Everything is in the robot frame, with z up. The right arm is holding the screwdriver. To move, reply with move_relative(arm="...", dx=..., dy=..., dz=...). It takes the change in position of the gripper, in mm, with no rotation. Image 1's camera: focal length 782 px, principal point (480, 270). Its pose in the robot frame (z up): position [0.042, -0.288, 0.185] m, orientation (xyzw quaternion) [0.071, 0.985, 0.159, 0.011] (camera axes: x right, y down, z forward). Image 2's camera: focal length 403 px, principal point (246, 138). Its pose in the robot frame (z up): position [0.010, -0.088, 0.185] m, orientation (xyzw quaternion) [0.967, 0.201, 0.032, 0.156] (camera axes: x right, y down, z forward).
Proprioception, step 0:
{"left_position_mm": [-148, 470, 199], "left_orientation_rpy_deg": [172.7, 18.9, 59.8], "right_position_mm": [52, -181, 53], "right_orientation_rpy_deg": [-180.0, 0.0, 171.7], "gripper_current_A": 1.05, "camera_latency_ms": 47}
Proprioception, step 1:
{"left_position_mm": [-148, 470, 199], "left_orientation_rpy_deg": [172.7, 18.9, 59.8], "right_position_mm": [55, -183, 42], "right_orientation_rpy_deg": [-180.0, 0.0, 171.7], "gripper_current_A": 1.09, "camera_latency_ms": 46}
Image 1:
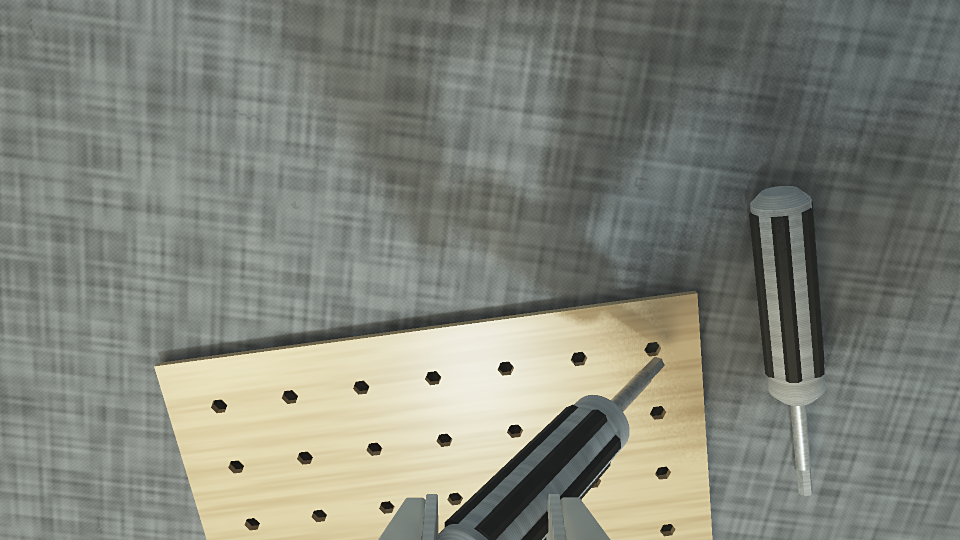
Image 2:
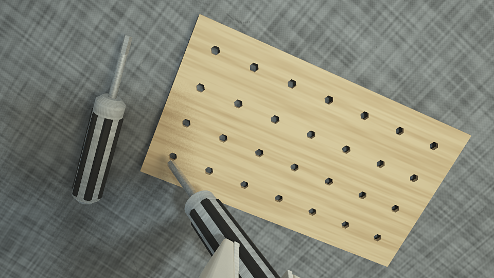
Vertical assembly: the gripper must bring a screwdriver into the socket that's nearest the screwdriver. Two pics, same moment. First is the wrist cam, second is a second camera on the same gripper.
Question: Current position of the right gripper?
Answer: [55, -183, 42]
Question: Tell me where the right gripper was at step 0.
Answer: [52, -181, 53]
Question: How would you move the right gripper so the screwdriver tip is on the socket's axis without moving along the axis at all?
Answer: move_relative(arm="right", dx=-1, dy=0, dz=0)
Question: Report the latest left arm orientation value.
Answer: [172.7, 18.9, 59.8]
